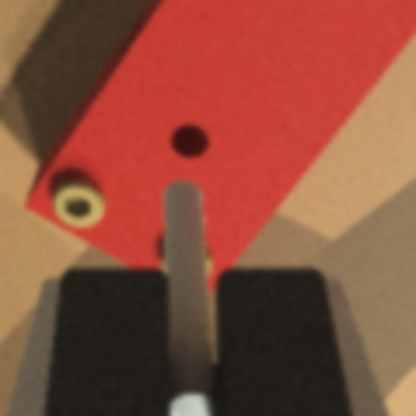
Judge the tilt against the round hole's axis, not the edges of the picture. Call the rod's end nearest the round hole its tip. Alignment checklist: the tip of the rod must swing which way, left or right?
right
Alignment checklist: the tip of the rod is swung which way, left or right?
left
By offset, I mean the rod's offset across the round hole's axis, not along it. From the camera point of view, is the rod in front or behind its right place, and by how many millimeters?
In front, 4.3 mm
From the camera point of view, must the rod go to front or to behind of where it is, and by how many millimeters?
To behind, 4.3 mm
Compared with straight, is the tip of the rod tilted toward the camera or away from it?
The tip is tilted 8° toward the camera.
